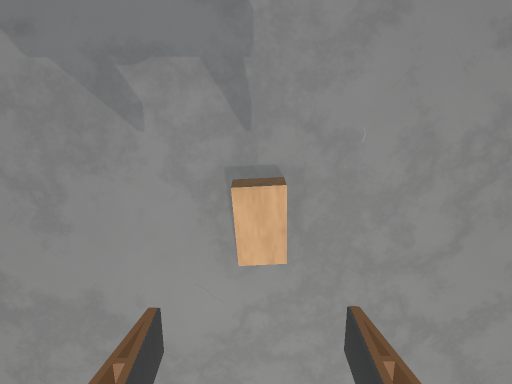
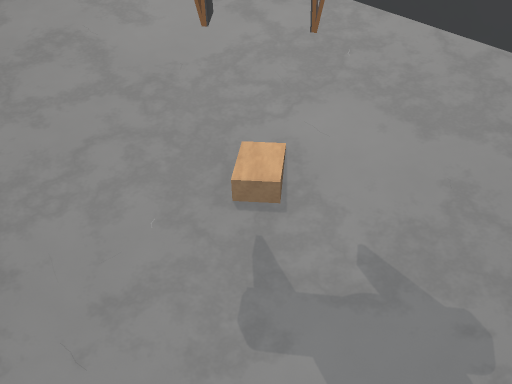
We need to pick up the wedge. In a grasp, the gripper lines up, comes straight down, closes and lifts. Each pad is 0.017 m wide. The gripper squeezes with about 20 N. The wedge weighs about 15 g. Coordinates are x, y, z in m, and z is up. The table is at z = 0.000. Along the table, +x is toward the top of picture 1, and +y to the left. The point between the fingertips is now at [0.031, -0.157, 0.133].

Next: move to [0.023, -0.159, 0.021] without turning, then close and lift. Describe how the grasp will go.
The fingers miss it, and close on air.

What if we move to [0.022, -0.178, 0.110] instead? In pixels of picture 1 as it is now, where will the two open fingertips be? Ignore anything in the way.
[230, 311] and [382, 310]

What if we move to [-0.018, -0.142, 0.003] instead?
[190, 270] and [275, 270]

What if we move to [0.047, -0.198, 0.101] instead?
[279, 244] and [428, 243]

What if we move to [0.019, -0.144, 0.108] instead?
[147, 315] and [296, 314]

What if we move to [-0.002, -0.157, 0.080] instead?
[192, 317] and [314, 316]

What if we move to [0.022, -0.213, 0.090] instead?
[310, 285] and [443, 284]

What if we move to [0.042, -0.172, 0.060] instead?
[223, 219] and [341, 219]
